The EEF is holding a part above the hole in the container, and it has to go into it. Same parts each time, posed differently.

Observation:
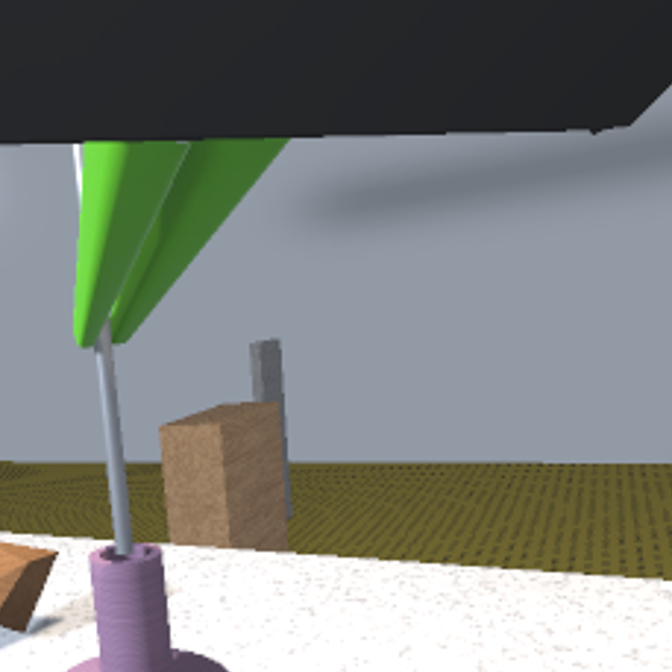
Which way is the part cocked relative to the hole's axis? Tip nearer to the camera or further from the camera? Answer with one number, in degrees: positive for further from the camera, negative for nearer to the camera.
0
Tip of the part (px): [125, 552]
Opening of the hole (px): [125, 553]
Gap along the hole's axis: 0 mm

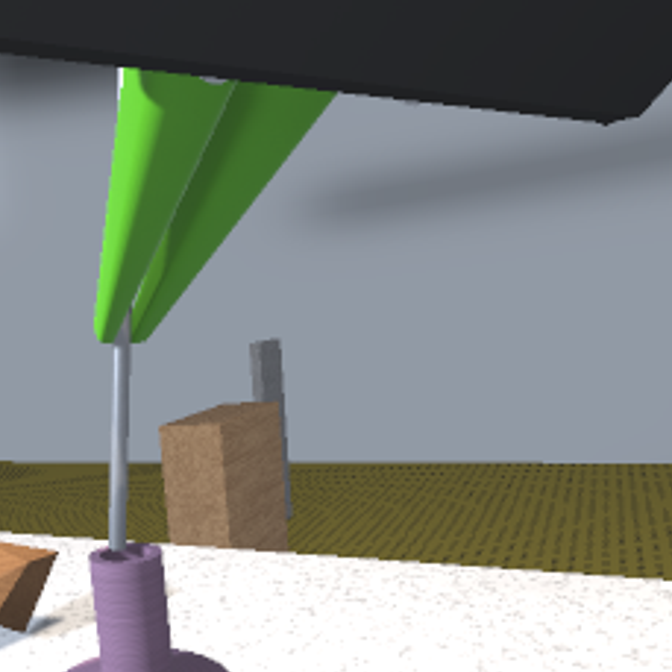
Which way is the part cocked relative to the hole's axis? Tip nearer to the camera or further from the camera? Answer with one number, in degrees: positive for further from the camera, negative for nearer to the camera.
1
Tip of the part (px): [117, 547]
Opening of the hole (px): [125, 553]
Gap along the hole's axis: 0 mm

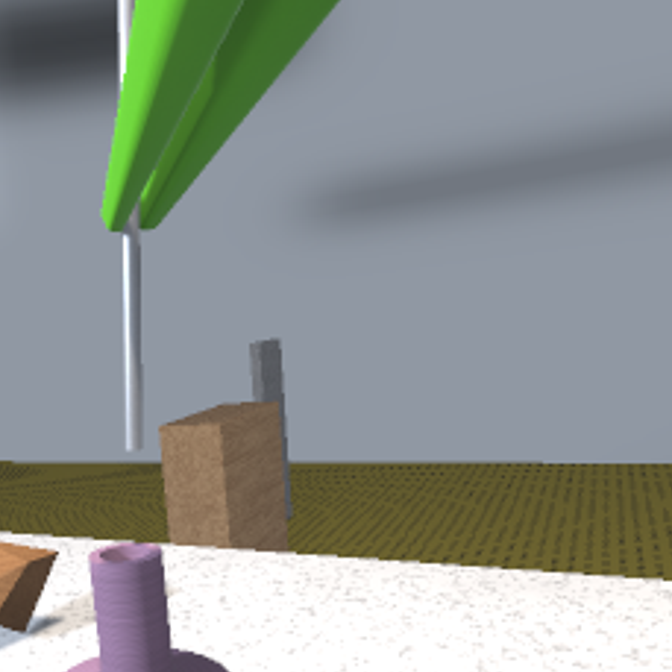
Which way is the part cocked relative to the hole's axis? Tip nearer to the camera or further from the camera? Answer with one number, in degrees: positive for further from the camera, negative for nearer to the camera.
-4
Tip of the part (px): [133, 449]
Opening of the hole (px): [125, 553]
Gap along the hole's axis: 25 mm

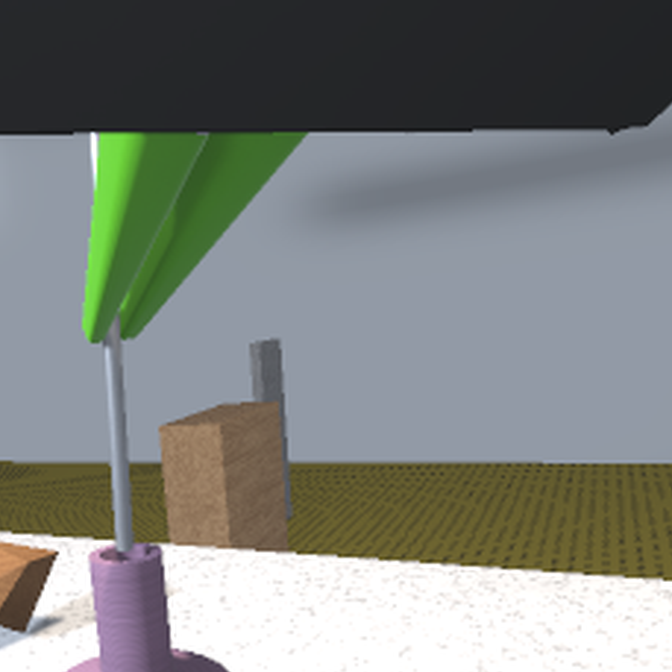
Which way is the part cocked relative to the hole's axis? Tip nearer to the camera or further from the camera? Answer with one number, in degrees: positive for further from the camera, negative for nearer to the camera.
0
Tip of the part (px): [125, 548]
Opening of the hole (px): [125, 553]
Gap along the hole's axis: 1 mm

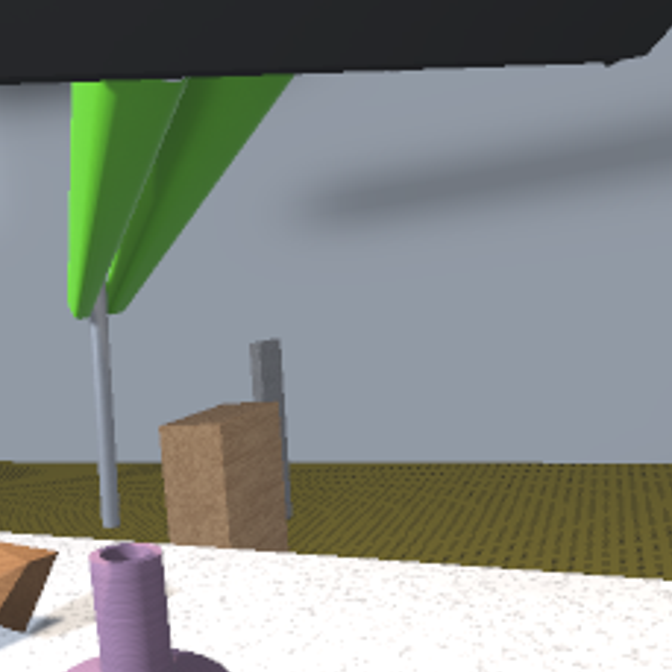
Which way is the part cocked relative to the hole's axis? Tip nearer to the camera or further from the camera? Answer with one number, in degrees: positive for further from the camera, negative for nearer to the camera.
7
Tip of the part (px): [111, 524]
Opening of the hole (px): [125, 553]
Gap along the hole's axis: 7 mm
